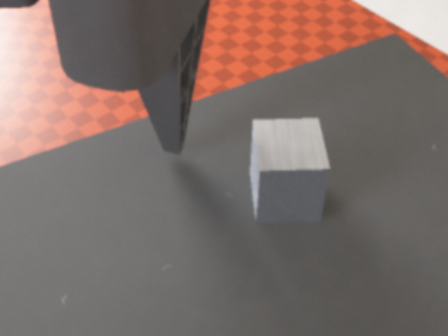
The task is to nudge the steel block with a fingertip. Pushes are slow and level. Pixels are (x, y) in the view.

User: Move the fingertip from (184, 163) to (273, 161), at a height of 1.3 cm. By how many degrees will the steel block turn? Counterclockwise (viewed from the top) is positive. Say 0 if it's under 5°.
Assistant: -30
